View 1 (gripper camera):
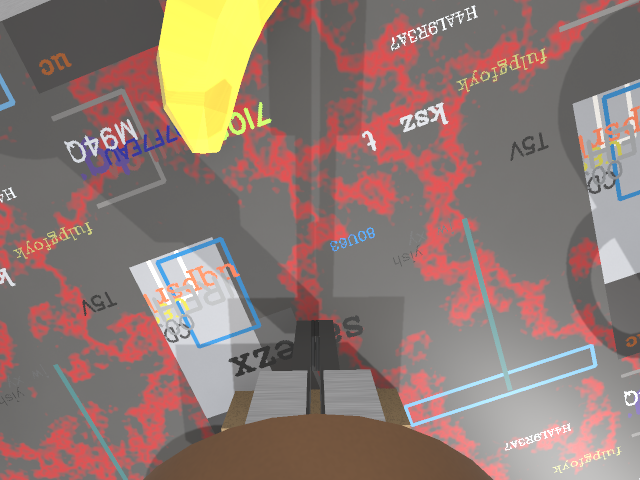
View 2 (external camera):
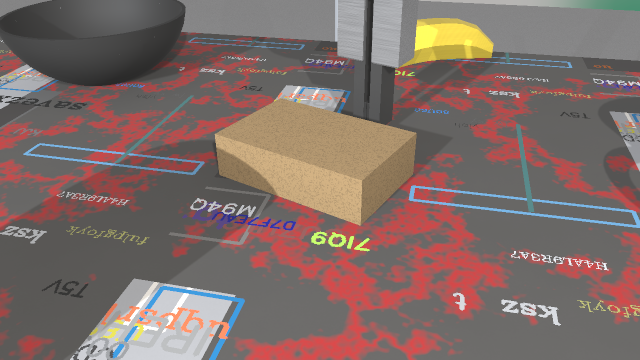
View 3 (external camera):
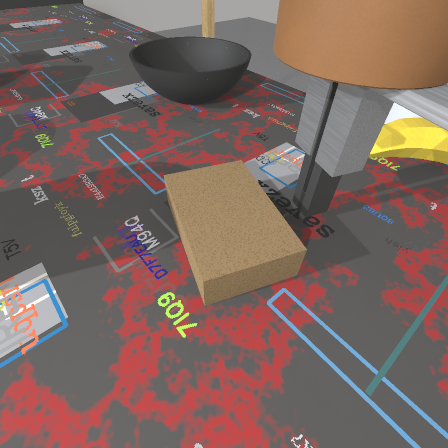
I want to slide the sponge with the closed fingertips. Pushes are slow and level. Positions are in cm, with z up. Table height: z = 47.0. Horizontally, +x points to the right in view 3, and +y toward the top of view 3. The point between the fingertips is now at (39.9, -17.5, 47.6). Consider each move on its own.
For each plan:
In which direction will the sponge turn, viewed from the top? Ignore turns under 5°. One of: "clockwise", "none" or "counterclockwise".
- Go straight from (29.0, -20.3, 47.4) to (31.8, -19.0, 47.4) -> clockwise
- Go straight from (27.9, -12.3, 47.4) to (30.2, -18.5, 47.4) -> counterclockwise
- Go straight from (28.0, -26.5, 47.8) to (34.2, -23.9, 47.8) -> counterclockwise
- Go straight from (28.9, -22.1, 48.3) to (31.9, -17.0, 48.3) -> clockwise
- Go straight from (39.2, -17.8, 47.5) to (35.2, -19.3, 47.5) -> none
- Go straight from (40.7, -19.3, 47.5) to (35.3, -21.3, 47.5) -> clockwise
